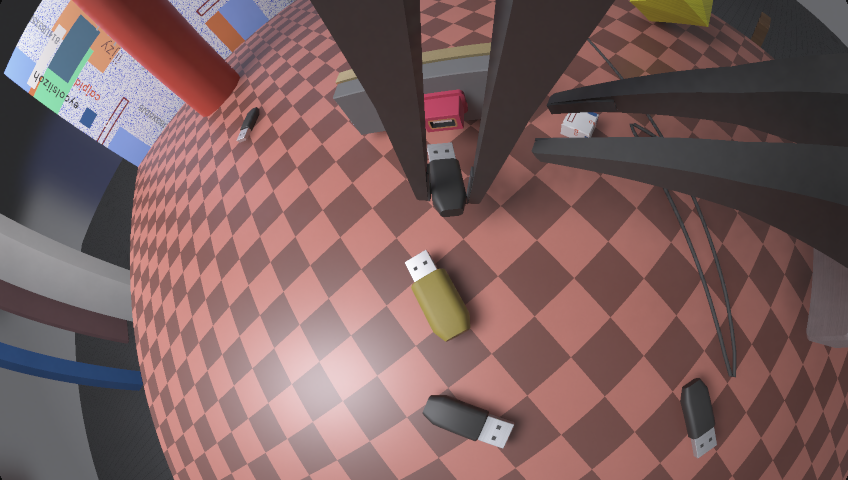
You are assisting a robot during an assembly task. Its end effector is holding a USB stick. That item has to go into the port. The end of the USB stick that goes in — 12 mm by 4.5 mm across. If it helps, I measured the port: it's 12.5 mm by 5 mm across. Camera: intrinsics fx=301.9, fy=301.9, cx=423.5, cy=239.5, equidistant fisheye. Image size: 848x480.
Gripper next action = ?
Swing the USB stick's back end 11° to the left and 9° away from the viewer, pivoting on its leading end. Turn it 15° anticlockwise, as seen from its back end. Move the USB stick 0.6 mm to the right and 2.3 mm toward the viewer. Then push it straight in.
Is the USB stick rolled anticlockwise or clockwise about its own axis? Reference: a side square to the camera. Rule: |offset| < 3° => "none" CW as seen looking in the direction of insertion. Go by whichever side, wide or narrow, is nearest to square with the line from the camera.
Clockwise
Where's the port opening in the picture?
[442, 123]
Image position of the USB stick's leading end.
[439, 146]
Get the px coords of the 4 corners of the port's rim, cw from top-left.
[429, 122], [453, 119], [456, 125], [432, 128]
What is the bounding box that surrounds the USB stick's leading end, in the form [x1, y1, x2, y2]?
[427, 142, 452, 150]
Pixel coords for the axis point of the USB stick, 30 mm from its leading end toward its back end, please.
[448, 196]
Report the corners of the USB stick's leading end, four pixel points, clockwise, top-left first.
[427, 144], [452, 142], [452, 148], [427, 150]
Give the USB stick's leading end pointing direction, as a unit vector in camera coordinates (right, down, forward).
[-0.10, -0.88, 0.46]
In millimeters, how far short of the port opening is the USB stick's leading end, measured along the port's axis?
12.6 mm
